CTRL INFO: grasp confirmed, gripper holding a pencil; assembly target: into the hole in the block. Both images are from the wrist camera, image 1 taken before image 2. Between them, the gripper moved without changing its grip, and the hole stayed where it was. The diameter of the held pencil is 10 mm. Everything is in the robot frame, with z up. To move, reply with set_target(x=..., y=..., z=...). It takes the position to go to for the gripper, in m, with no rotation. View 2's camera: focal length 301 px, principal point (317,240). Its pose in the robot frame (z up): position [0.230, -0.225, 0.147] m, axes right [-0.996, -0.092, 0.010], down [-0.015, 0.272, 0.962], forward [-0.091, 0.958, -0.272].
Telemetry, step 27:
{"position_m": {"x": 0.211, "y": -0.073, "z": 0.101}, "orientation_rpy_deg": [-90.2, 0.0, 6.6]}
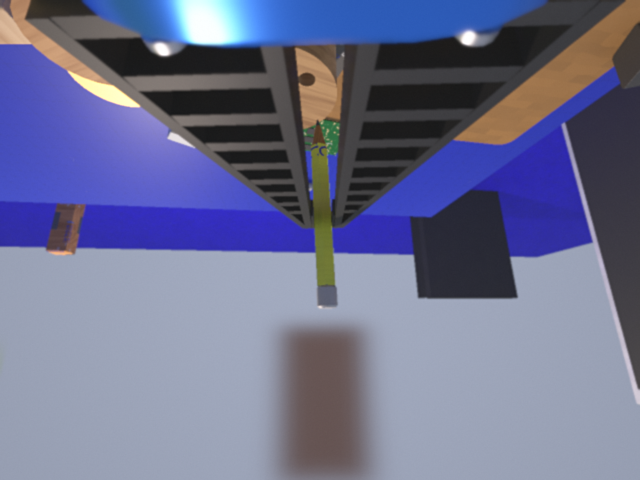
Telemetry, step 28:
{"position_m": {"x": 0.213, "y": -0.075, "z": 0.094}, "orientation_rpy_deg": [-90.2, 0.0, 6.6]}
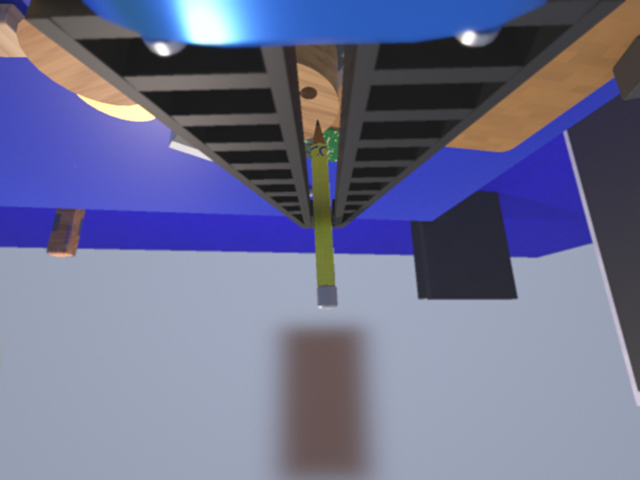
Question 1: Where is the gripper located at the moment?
{"x": 0.213, "y": -0.075, "z": 0.094}
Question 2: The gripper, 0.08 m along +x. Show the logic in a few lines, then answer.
Now at {"x": 0.213, "y": -0.075, "z": 0.094}
Move by {"x": 0.080, "y": 0.000, "z": 0.000}
x: 0.213 + 0.080 = 0.293
y: -0.075 + 0.000 = -0.075
z: 0.094 + 0.000 = 0.094
Answer: set_target(x=0.293, y=-0.075, z=0.094)
